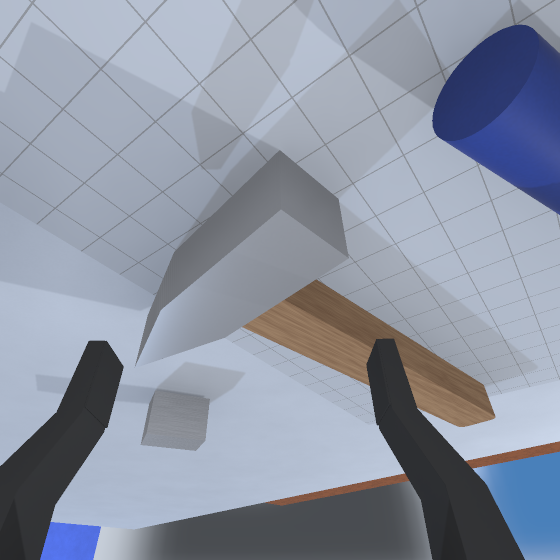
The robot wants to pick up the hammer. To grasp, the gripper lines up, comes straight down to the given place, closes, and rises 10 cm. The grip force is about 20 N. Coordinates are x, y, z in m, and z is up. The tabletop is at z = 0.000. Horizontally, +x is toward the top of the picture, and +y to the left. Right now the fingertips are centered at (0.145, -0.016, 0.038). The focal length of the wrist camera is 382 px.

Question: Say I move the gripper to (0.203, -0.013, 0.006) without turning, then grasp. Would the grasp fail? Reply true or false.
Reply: true

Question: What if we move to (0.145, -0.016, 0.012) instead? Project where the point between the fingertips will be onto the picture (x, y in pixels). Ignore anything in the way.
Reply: (247, 289)

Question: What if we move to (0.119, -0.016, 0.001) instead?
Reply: (252, 306)

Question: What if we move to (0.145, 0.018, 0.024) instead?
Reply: (148, 316)

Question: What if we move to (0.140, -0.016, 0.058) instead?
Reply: (242, 418)

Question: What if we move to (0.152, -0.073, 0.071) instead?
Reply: (457, 448)

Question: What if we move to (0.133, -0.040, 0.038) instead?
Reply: (315, 367)

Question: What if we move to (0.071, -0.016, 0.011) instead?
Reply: (256, 374)

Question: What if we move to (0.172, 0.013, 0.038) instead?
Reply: (130, 306)
